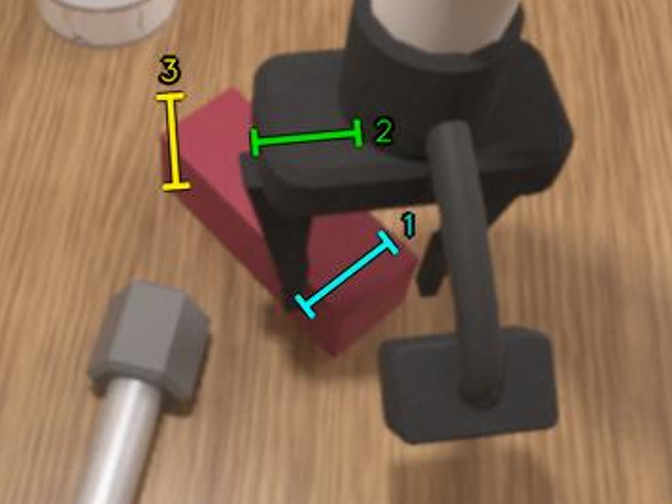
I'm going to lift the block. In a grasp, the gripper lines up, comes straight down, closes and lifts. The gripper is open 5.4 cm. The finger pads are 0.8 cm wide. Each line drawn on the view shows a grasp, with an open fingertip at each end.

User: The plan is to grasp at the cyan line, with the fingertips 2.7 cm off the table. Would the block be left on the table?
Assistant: No.
